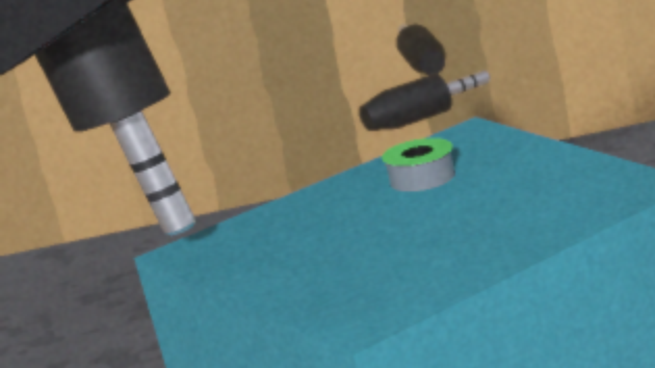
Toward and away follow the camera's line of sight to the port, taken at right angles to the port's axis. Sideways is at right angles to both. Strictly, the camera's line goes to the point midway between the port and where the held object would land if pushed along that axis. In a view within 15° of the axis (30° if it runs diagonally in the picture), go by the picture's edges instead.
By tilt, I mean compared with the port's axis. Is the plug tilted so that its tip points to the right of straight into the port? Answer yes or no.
yes
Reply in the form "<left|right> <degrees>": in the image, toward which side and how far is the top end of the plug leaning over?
left 11
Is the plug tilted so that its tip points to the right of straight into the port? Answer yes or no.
yes
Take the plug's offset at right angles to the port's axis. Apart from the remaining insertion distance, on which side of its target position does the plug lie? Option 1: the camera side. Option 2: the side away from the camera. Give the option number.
1
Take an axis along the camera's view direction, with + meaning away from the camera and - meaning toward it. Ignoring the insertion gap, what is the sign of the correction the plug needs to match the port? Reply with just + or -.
+
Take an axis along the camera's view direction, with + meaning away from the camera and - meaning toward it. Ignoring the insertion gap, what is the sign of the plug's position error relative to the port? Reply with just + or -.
-
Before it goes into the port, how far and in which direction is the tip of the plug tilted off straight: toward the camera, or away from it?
10° toward the camera
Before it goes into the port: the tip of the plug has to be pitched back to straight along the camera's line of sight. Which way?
Away from the lens
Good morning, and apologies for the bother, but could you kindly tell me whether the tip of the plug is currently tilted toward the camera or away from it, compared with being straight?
Toward
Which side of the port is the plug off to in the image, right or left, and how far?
Left, 26.3 mm
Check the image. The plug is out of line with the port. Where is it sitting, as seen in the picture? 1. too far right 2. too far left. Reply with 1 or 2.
2
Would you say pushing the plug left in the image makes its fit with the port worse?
Yes
